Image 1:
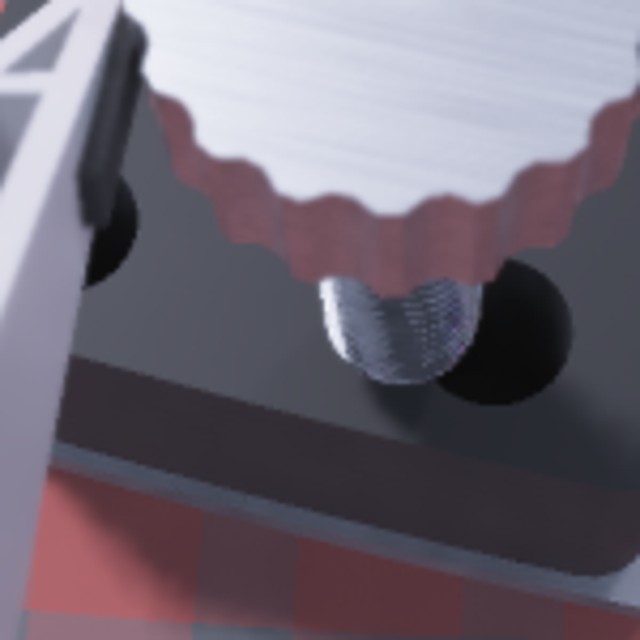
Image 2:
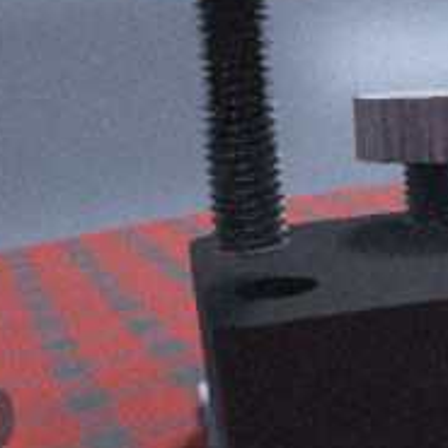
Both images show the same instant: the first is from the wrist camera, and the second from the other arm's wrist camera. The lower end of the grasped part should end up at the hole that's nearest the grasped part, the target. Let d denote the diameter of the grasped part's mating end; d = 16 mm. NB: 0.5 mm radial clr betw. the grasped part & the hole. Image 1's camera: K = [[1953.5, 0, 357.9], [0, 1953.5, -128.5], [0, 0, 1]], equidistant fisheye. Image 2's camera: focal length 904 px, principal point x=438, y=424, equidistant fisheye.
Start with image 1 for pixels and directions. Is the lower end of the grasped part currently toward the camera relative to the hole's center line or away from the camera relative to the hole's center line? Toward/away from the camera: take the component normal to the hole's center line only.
toward

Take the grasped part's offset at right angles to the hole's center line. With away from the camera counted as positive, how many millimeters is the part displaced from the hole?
-1.0 mm

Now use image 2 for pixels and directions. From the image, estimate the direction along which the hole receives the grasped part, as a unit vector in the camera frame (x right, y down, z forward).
[0.04, 0.91, 0.41]

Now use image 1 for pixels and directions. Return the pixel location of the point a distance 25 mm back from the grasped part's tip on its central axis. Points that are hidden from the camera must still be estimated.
x=401, y=224

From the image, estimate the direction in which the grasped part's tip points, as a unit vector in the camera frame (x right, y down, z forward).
[0.03, 0.54, 0.84]

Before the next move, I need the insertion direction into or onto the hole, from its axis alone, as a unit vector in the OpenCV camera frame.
[0.03, 0.54, 0.84]

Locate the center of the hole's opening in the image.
x=493, y=330

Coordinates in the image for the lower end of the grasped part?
x=402, y=316

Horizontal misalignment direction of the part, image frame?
left

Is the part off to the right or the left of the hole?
It's off to the left.

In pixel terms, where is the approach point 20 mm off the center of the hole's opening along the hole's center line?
x=500, y=263

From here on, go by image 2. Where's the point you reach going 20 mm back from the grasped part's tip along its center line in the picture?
x=242, y=152

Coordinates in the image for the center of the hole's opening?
x=275, y=287

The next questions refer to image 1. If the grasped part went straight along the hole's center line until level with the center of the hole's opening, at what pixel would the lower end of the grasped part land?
x=403, y=336

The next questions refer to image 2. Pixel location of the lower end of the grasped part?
x=251, y=249

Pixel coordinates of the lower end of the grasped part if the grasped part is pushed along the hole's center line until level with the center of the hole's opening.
x=255, y=279

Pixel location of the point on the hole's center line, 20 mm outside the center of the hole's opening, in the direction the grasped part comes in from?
x=266, y=188

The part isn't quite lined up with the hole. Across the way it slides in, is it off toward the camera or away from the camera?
away

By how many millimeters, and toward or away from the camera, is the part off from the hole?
8.8 mm away from the camera.
